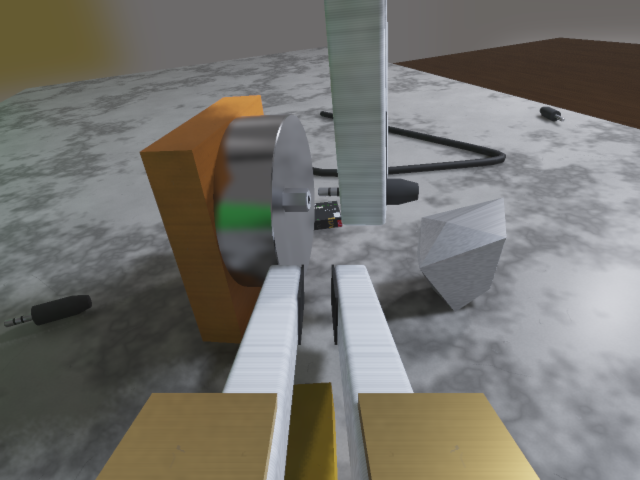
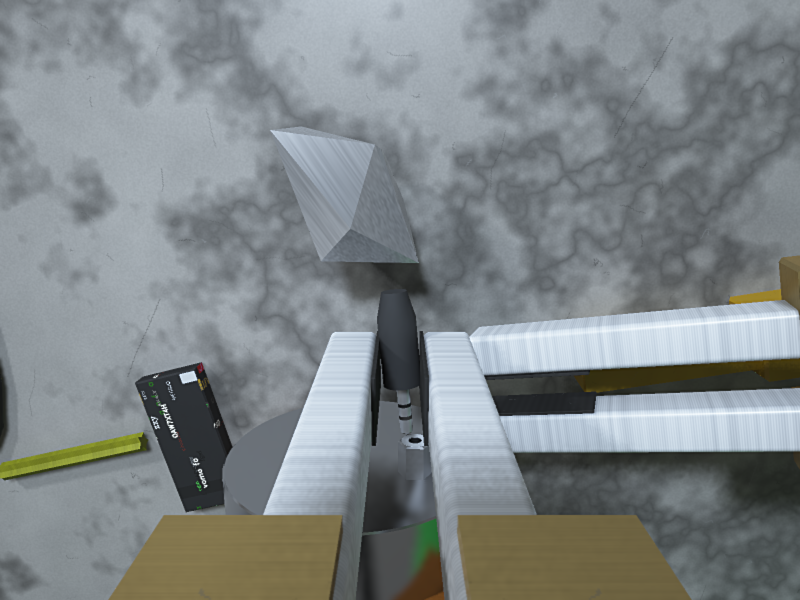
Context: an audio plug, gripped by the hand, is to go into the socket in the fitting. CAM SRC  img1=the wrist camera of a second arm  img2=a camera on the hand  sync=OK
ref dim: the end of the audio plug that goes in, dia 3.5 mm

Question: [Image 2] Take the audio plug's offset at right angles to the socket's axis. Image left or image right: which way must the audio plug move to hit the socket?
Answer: Image right
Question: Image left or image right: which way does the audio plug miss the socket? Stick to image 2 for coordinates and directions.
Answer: Image left
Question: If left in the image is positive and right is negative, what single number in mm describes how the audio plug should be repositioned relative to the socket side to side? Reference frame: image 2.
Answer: -2.2 mm
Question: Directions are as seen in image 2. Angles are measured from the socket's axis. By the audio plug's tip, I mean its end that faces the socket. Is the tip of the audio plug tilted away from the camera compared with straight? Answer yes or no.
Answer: no
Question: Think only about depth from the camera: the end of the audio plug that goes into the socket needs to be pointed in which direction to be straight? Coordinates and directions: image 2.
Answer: Away from the camera
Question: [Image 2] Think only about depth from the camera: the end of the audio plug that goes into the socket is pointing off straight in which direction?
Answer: Toward the camera
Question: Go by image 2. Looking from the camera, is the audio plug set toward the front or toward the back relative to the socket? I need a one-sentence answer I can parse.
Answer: It is set toward the front.
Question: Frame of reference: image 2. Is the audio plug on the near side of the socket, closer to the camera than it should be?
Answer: Yes
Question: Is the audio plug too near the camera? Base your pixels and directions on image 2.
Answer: Yes
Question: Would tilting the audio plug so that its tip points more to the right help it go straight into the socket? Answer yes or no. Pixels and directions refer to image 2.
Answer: no
